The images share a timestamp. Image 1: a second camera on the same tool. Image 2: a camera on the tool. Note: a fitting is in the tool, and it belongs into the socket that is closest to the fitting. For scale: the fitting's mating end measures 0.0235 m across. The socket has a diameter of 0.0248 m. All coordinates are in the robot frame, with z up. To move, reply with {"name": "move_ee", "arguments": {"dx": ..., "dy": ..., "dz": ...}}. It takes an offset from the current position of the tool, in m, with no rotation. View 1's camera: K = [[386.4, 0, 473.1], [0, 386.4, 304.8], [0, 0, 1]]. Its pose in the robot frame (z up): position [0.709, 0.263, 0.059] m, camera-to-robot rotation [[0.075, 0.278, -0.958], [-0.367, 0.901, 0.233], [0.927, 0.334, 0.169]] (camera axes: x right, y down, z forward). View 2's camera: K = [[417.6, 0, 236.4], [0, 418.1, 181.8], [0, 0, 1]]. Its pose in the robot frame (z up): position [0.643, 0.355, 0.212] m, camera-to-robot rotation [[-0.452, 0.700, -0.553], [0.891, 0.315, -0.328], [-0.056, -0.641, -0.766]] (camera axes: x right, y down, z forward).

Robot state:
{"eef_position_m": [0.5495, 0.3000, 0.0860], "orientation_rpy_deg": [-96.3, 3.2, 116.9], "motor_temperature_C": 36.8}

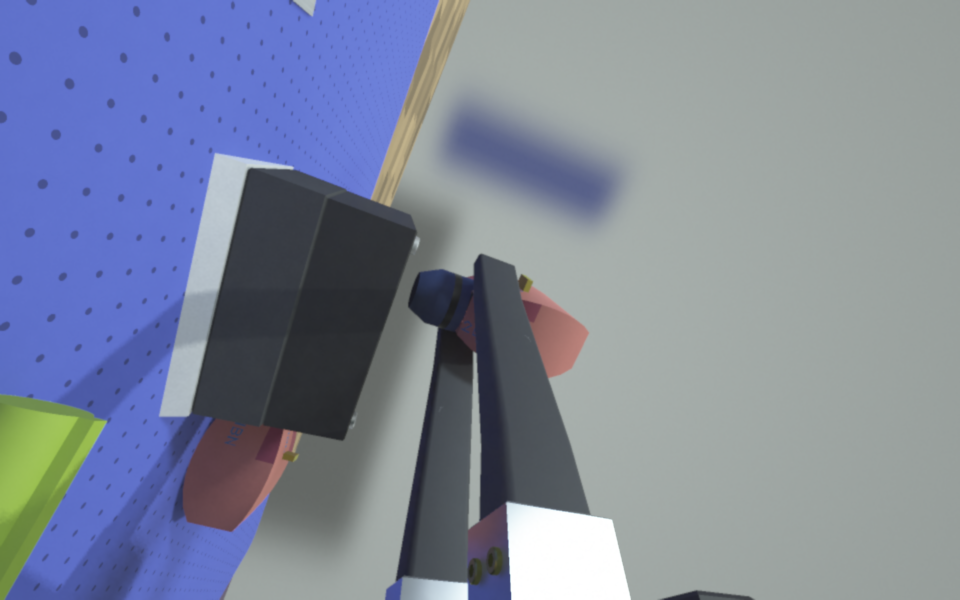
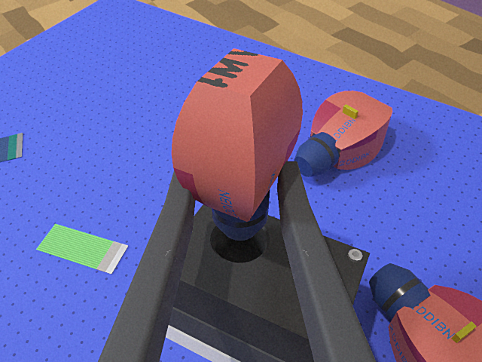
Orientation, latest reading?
[-96.3, 3.2, 116.9]

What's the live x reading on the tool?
0.5495 m

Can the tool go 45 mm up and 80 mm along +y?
{"name": "move_ee", "arguments": {"dx": 0.0000, "dy": 0.0800, "dz": 0.0450}}
